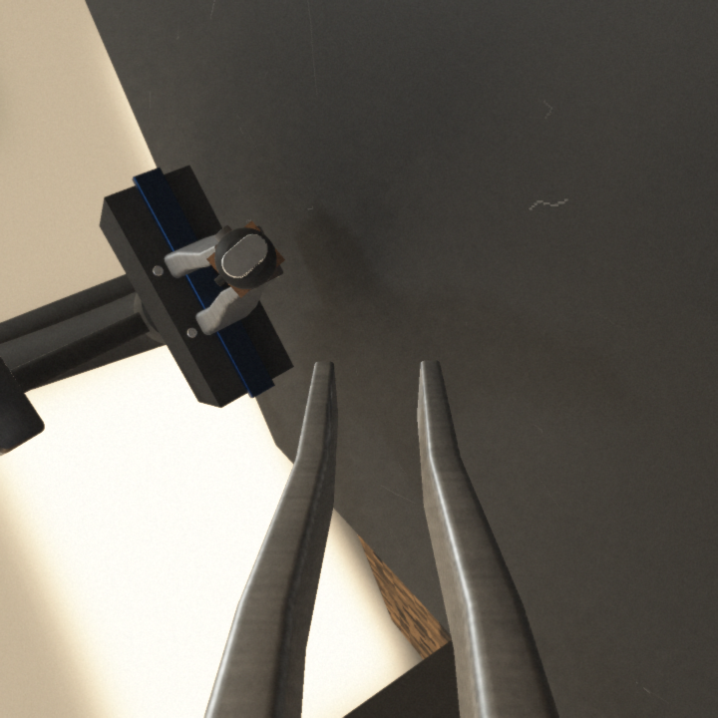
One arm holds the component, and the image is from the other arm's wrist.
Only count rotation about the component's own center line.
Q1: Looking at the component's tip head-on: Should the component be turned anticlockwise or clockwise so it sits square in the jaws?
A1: Clockwise
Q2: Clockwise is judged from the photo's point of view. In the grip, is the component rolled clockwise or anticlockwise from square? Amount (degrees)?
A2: Anticlockwise, 14°
